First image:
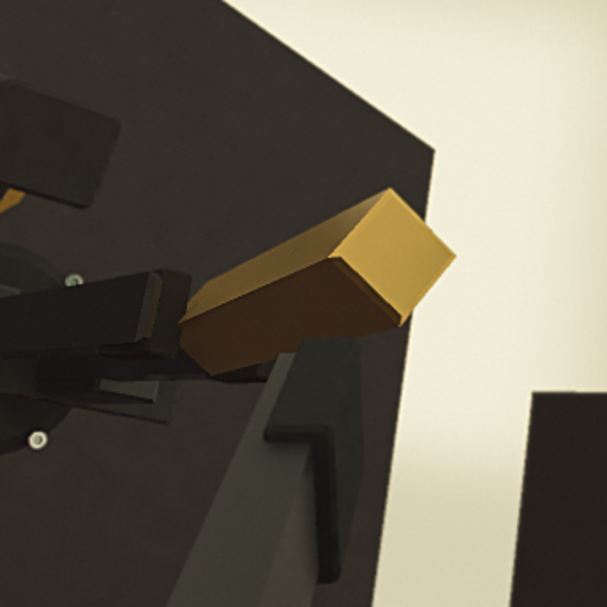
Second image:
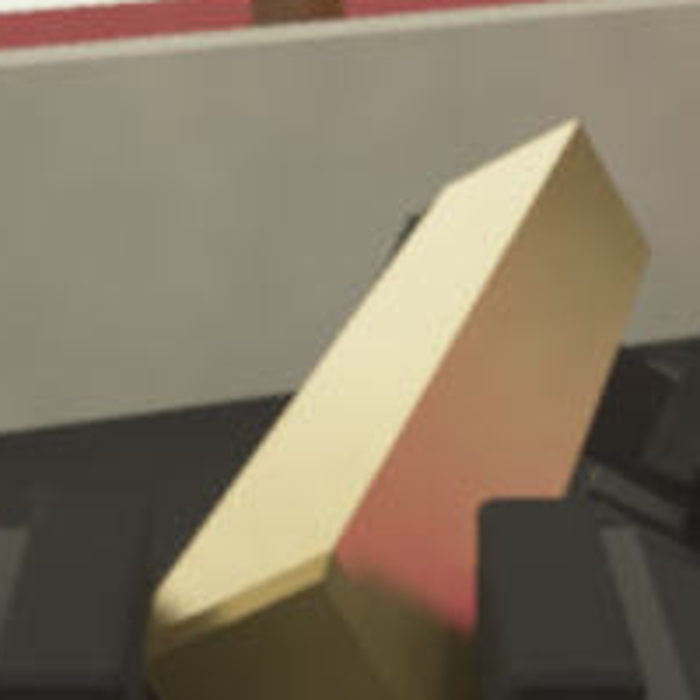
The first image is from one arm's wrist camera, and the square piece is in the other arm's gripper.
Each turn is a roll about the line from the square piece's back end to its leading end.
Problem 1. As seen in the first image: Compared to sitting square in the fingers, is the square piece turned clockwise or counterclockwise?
clockwise
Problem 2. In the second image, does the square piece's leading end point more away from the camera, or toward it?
away
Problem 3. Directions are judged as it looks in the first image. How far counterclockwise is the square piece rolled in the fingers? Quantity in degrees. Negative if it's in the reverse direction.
-31
